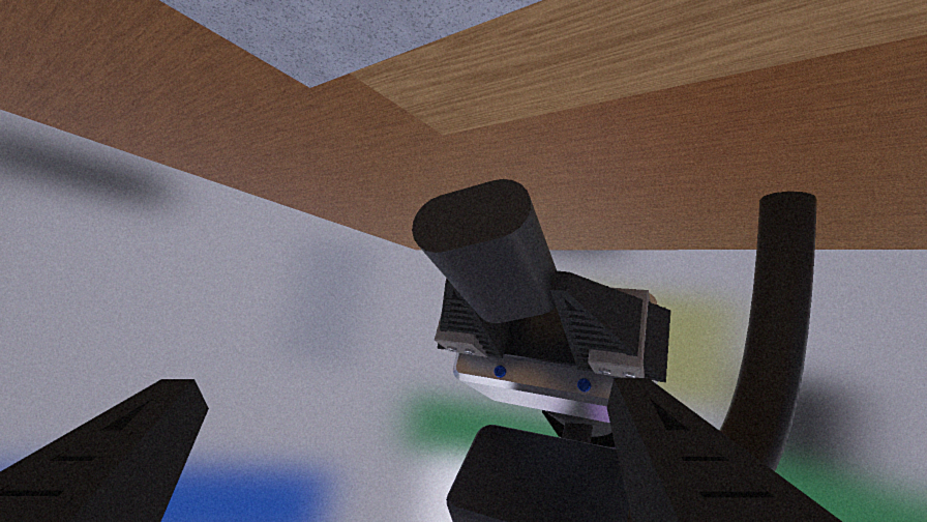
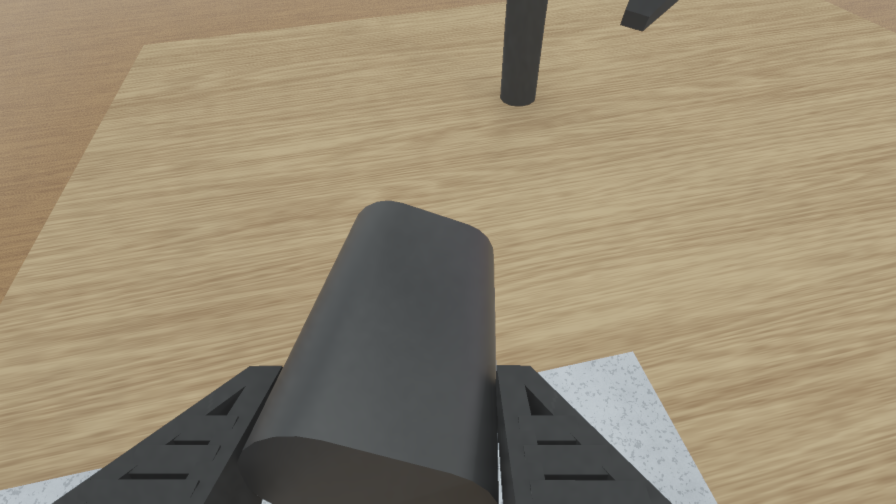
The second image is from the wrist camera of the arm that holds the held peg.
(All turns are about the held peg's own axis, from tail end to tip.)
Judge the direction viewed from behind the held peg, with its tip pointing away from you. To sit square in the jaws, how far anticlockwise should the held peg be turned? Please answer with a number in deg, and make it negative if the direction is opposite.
+19.3
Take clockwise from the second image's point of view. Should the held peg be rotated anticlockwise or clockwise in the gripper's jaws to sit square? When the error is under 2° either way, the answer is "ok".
Anticlockwise
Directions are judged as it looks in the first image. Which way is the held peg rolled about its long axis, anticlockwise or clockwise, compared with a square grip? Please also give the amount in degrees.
Anticlockwise, 19.3°
